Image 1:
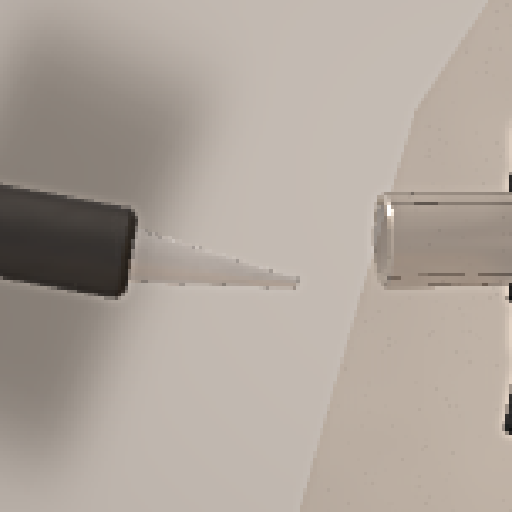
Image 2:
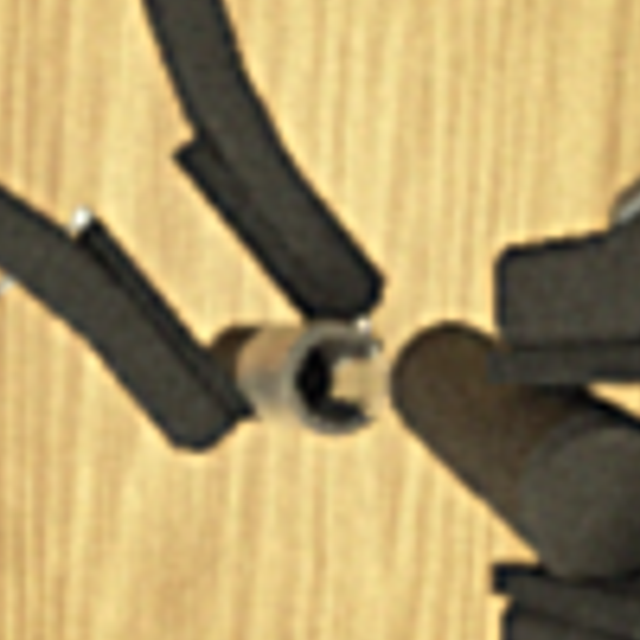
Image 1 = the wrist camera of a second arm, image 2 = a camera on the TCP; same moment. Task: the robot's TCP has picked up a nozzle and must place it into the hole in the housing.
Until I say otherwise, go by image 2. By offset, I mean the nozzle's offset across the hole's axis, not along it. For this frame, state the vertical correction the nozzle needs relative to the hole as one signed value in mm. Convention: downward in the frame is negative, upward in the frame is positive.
-3.0 mm
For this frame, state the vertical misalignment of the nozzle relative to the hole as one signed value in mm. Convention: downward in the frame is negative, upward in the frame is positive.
+3.0 mm
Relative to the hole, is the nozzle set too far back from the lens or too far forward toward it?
Too far back from the lens, 4.1 mm.
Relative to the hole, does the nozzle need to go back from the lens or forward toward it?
Forward toward the lens, 4.1 mm.
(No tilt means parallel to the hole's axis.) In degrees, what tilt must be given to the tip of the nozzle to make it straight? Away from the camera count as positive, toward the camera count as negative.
-8°
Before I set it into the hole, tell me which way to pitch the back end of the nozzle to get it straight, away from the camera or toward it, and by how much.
Away from the camera by 8°
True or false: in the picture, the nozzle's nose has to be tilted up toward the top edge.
False
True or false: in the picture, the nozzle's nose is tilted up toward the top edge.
True
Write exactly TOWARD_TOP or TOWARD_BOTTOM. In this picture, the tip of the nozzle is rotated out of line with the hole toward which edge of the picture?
TOWARD_TOP
